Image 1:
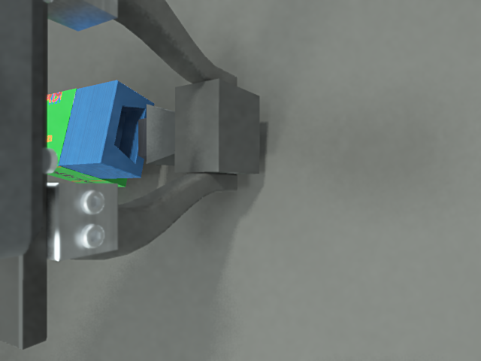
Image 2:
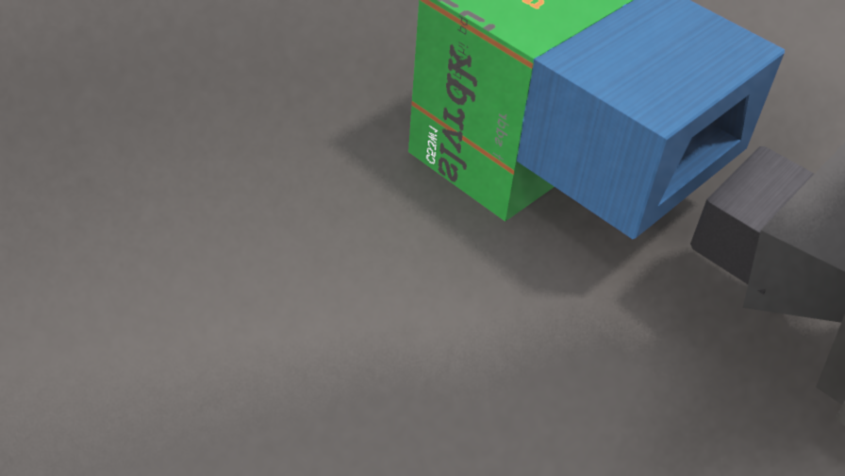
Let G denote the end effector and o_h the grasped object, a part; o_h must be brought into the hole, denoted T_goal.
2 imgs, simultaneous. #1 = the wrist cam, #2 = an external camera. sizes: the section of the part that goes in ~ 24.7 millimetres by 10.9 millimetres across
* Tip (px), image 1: (146, 139)
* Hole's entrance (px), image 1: (129, 130)
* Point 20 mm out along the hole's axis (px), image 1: (160, 126)
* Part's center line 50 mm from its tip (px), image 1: (232, 131)
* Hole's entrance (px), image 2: (710, 144)
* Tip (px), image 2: (730, 189)
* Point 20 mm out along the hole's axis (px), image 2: (801, 198)
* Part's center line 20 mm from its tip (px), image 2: (823, 244)
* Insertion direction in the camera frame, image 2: [-0.70, -0.54, 0.46]
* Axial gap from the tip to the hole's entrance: 8.1 mm
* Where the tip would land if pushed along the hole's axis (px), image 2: (695, 167)
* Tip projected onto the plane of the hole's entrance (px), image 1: (134, 140)

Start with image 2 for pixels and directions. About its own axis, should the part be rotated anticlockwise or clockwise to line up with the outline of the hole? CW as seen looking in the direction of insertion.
Clockwise

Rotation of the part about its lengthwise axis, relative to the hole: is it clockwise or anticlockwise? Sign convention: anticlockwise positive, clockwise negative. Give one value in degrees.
+14.0

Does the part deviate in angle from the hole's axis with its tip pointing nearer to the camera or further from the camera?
Further

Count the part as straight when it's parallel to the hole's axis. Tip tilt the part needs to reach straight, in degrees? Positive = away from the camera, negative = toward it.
-2.2°

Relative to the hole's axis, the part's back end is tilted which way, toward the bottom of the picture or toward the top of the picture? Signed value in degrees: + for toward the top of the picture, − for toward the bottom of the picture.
+0.9

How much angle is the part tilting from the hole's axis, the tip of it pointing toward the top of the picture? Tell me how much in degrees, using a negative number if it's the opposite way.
-0.9

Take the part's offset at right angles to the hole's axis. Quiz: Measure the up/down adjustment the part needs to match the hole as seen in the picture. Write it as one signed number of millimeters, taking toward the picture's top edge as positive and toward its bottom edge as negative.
+5.3 mm

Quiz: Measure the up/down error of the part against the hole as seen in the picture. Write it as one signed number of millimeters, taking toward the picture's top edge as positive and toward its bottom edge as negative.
-5.3 mm

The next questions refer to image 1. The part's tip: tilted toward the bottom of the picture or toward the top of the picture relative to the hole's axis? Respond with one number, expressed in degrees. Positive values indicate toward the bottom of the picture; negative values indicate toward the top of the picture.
-0.1

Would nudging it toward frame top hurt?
No

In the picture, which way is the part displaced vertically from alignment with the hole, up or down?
Down
